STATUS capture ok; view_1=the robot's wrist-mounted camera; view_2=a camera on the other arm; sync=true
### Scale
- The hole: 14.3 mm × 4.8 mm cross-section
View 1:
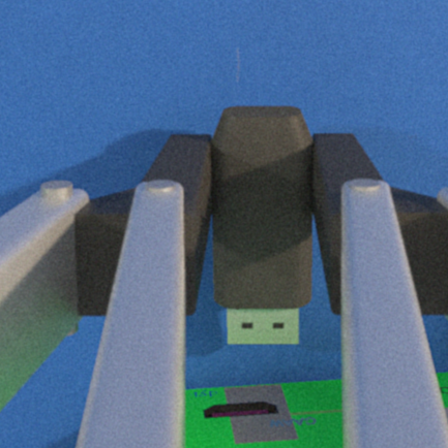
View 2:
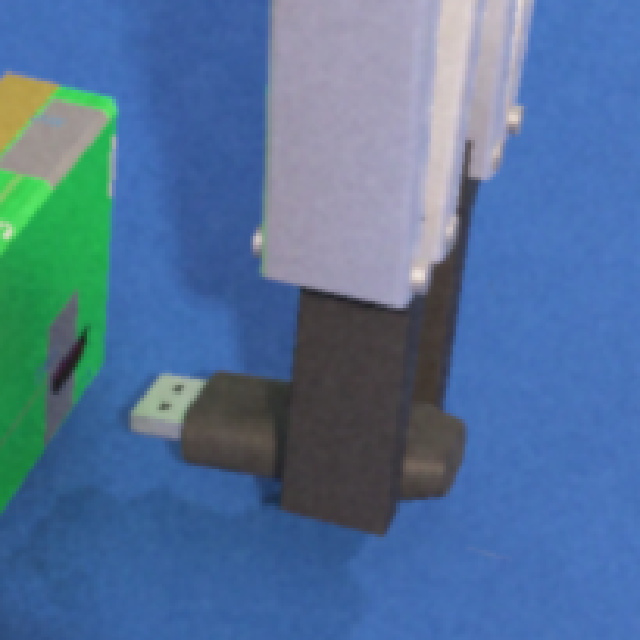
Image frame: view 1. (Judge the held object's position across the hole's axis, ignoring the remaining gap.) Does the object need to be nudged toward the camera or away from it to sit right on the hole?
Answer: Toward it
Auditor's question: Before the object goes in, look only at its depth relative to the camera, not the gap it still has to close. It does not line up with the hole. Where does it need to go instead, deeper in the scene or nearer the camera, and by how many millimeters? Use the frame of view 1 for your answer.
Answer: Nearer the camera, 0.8 mm
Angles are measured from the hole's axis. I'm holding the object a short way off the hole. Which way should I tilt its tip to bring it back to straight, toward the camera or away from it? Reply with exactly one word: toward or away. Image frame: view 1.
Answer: toward
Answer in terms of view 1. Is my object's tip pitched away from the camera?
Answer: Yes.
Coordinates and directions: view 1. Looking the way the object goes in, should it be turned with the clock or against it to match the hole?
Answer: Against it
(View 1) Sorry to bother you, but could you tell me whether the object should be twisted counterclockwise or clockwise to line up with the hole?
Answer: Counterclockwise
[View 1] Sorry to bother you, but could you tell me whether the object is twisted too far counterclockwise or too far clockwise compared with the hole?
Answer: Clockwise
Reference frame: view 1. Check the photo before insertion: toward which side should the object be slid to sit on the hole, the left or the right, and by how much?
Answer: The left, 4.7 mm
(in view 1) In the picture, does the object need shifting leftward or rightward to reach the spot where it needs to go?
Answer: It needs shifting leftward.
